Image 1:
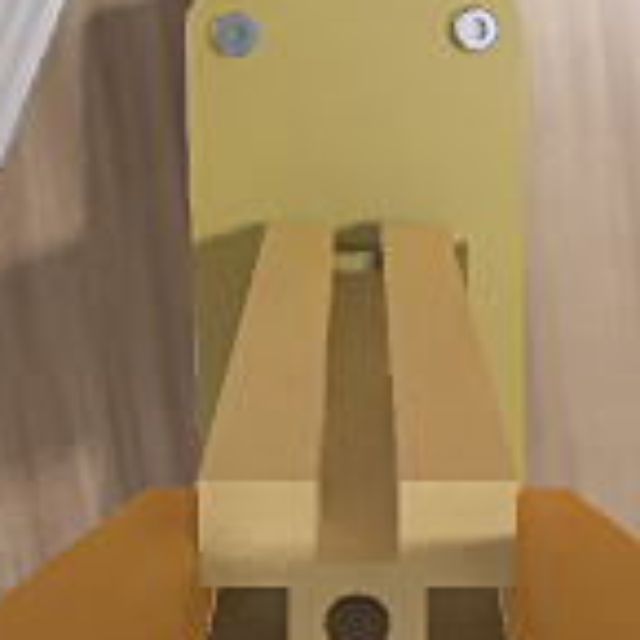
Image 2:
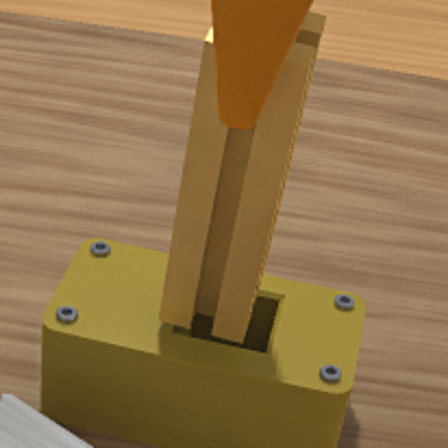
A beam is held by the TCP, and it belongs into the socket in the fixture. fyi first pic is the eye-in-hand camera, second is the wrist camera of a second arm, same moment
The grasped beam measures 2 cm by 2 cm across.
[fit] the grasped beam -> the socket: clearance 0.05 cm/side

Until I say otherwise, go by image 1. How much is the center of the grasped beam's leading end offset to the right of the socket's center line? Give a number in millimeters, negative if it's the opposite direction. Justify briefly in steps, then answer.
Leading end at (357, 309), socket at (369, 342)
Gap along the axis ≈ 3.3 mm
Pushed straight in, it lands at (353, 303)
Its miss has a component of 15.5 px to the left
Scale that way ≈ 8.6 px/mm
Offset = 15.5 / 8.6 = 1.8 mm
=> -1.8
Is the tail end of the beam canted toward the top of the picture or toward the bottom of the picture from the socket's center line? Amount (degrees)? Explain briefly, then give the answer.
Leading end at (357, 309)
50 mm back along its center line: (357, 472)
If it were straight, that would be at (433, 436)
The difference has a component of 34.8 px toward the bottom of the picture
At about 11.69 px/mm, that's 34.8 / 11.69 = 3.0 mm
Its tail end leans asin(3.0 / 50) = 3° that way, so its leading end points toward the top of the picture
=> down, 3 deg
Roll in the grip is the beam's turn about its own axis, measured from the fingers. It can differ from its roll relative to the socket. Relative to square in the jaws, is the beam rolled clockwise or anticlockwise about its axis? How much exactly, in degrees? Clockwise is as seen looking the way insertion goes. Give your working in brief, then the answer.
Across its leading end, its midline runs from (269, 308) to (445, 308)
Square in the fingers, that would run from (269, 308) to (445, 308)
So it's rolled about 0°
=> 0 deg
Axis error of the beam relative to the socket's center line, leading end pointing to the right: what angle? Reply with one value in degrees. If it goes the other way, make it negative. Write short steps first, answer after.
Leading end at (357, 309)
50 mm back along its center line: (357, 472)
If it were straight, that would be at (433, 436)
The difference has a component of 75.0 px to the left
At about 12.24 px/mm, that's 75.0 / 12.24 = 6.1 mm
Its tail end leans asin(6.1 / 50) = 7° that way, so its leading end points to the right
=> 7
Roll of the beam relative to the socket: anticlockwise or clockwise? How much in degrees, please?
clockwise, 1 deg
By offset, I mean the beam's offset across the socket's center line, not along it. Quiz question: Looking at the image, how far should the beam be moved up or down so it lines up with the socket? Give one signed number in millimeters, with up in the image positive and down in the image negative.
-4.8 mm
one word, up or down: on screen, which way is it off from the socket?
up
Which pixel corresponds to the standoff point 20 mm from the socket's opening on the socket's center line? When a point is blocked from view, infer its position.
(394, 387)
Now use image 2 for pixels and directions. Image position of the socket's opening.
(230, 313)
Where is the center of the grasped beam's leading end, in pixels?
(210, 302)
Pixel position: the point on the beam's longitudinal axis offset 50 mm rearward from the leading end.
(245, 136)
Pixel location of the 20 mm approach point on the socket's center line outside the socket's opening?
(241, 245)
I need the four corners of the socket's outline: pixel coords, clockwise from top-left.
(197, 278), (280, 296), (266, 350), (177, 330)
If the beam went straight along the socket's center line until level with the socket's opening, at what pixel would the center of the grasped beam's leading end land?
(209, 313)
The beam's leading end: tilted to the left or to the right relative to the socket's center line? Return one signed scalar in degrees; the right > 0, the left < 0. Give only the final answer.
-2
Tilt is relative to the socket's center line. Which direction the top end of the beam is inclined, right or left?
It is inclined to the right.
